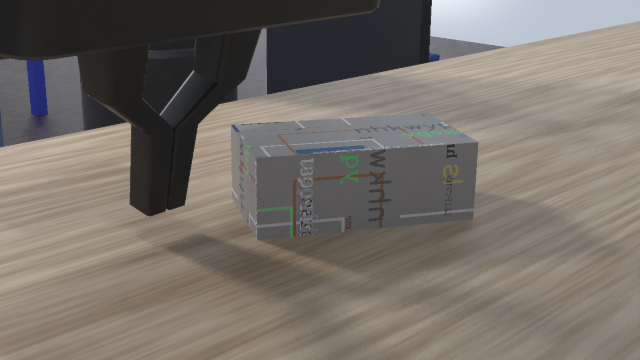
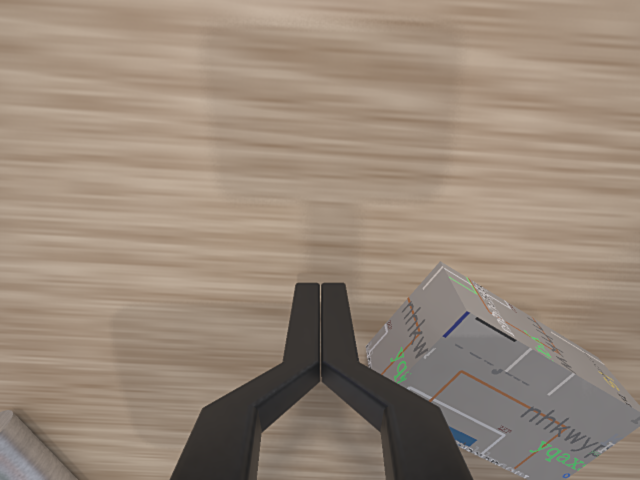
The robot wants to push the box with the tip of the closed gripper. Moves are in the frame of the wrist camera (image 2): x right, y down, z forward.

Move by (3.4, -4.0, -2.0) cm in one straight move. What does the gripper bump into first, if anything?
Nothing

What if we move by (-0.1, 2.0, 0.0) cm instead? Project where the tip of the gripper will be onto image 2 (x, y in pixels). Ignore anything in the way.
(316, 362)

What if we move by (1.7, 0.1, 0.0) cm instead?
(378, 298)

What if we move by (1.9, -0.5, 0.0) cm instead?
(383, 278)

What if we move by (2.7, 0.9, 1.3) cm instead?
(403, 317)
